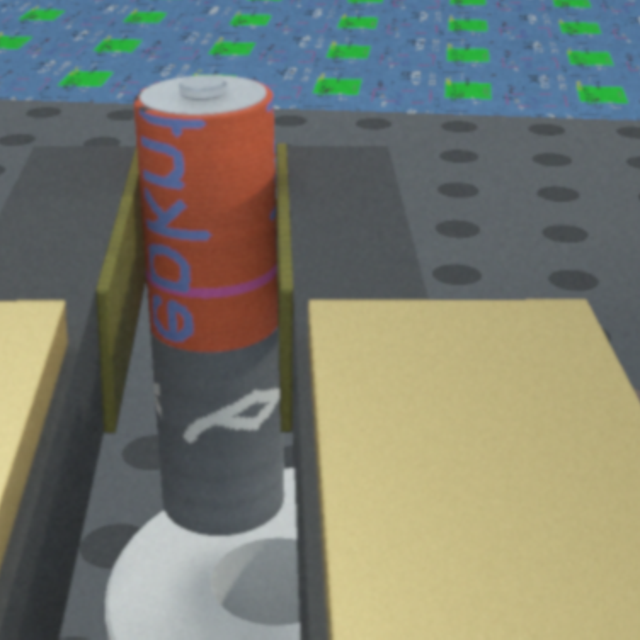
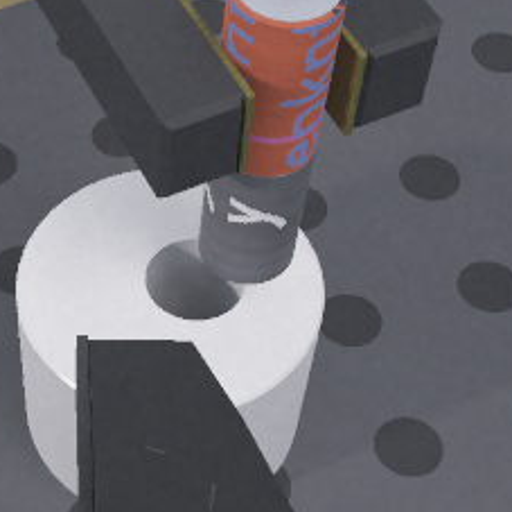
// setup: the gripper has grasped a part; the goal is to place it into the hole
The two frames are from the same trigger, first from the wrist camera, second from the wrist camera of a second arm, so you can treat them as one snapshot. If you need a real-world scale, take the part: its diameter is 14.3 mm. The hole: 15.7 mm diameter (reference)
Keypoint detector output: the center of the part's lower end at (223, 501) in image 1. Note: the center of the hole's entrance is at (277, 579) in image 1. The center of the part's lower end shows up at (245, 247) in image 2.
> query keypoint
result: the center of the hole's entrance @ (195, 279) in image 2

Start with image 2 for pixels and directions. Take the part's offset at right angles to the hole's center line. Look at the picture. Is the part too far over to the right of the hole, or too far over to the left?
right
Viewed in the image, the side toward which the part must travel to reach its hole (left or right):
Left
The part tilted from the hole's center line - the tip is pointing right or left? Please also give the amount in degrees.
left, 1 deg
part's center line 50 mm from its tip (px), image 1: (203, 93)
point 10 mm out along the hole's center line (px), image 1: (276, 508)
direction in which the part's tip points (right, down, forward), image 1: [0.02, 0.93, 0.37]
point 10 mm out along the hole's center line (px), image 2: (199, 238)
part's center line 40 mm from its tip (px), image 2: (278, 46)
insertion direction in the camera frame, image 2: [0.03, 0.54, 0.84]
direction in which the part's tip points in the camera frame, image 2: [0.02, 0.55, 0.84]
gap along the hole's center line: 8.6 mm
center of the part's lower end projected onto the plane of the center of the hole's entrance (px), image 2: (240, 282)
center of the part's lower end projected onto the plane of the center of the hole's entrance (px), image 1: (225, 561)
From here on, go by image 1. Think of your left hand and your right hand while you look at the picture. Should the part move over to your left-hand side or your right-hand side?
It should move over to the right-hand side.
